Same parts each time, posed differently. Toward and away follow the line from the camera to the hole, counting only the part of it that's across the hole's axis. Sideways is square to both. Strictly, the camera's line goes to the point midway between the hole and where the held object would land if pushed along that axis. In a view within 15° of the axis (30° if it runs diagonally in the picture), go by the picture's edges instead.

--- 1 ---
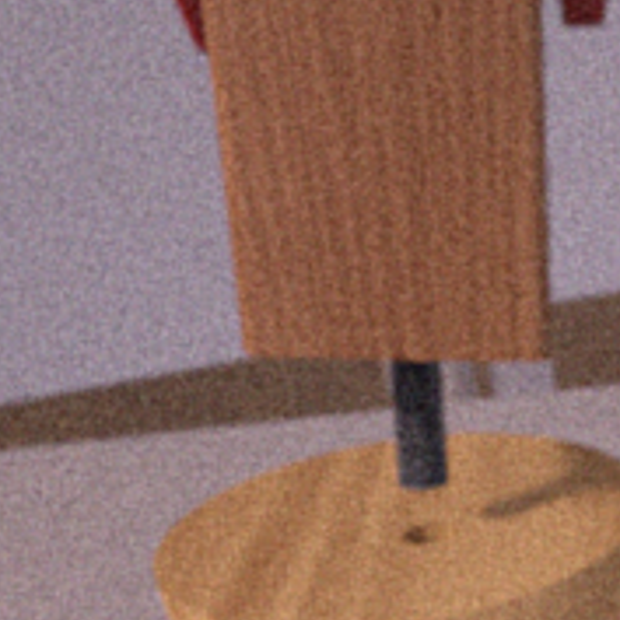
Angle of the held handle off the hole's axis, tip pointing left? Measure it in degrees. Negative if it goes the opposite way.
6.4
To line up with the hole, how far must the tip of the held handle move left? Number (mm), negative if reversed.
0

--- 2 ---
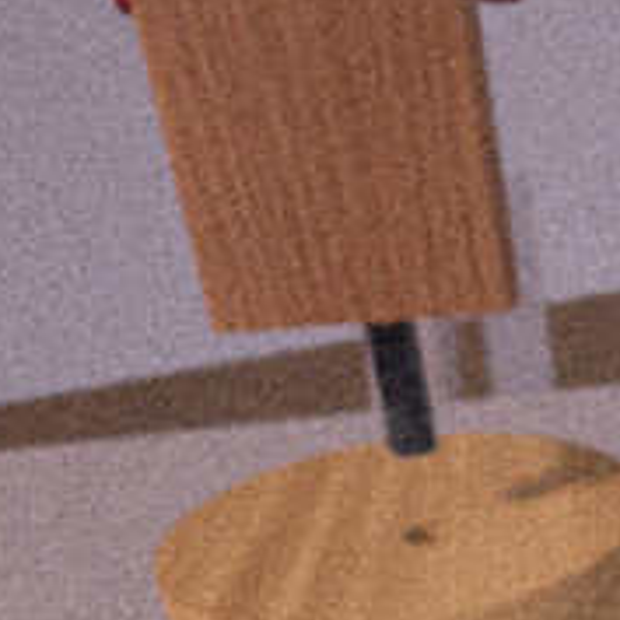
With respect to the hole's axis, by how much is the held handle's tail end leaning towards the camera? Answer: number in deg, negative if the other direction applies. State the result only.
0.0
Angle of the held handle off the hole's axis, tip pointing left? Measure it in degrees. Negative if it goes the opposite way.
0.0
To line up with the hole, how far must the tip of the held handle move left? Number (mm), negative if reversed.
0

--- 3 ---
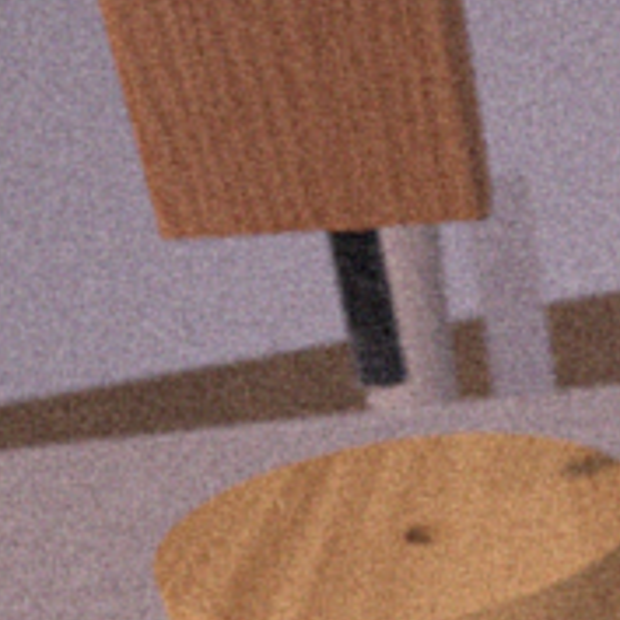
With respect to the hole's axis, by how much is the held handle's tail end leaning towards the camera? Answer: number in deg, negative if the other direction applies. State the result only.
0.0
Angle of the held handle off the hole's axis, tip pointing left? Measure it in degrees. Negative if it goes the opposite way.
0.0
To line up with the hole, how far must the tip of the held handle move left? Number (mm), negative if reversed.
-2

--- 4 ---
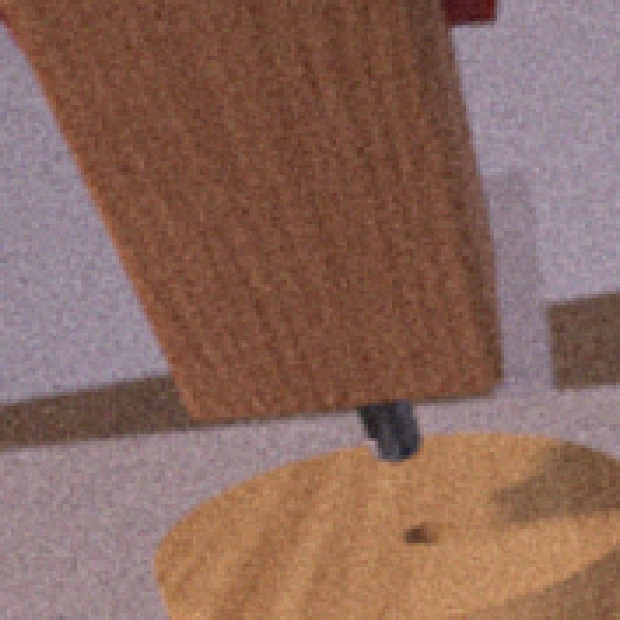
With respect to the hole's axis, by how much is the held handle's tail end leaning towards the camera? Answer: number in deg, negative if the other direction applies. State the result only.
21.4
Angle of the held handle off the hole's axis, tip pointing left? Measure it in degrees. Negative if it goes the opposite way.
-4.2
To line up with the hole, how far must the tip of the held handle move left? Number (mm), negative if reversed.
-2

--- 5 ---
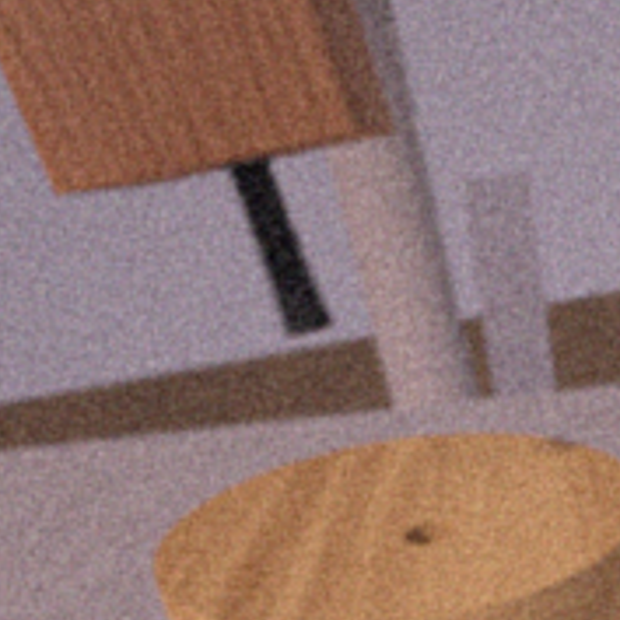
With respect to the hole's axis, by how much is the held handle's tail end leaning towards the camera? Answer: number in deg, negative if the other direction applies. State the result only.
-5.2
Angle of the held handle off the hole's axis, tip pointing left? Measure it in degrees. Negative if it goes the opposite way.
-7.5
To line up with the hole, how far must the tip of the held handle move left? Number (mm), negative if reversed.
-8

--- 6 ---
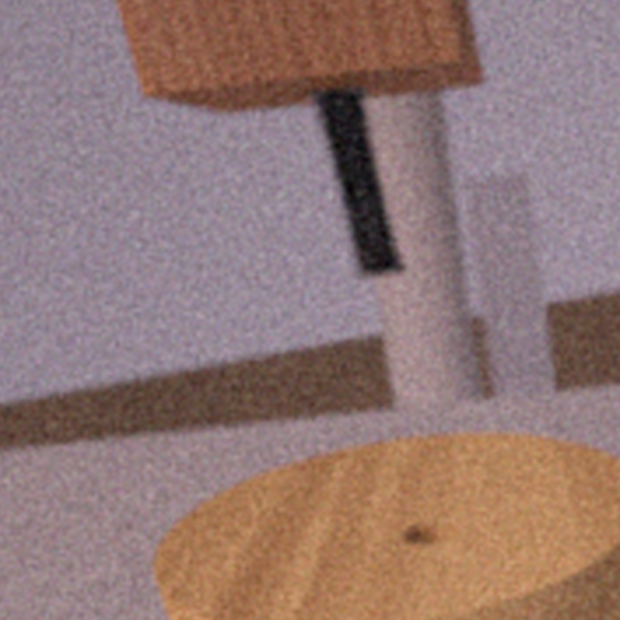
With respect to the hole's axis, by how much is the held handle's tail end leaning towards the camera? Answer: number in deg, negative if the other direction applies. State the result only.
-5.5
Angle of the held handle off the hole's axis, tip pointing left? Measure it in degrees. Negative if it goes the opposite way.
-2.6
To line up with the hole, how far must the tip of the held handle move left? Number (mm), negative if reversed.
0

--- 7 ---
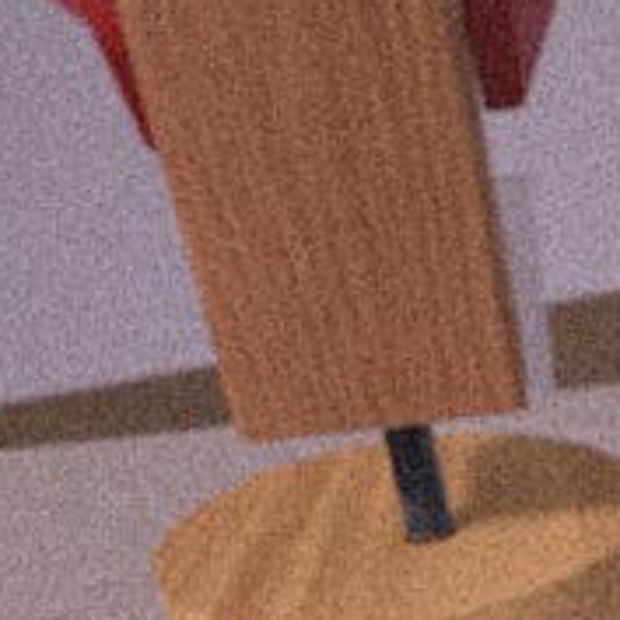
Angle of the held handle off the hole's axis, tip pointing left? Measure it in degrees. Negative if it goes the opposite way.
-1.5
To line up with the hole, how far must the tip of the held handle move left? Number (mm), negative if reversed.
0

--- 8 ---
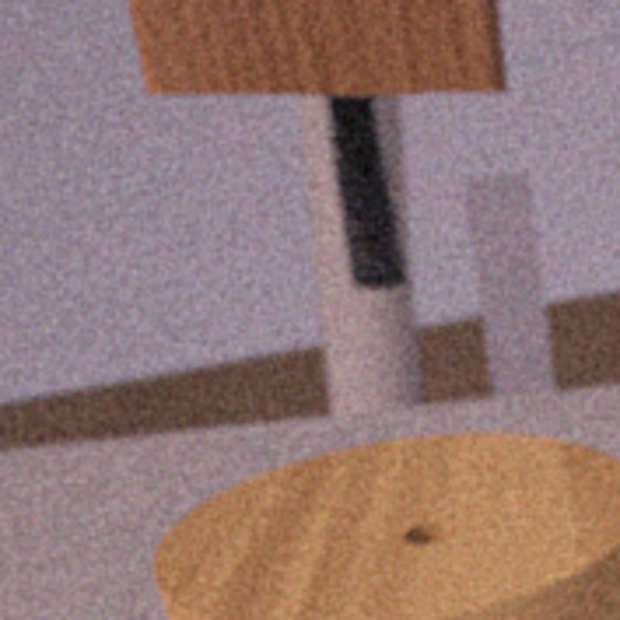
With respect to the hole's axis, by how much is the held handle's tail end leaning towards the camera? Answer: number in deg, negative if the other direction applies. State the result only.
0.0
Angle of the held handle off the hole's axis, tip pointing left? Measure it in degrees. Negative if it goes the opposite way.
2.3
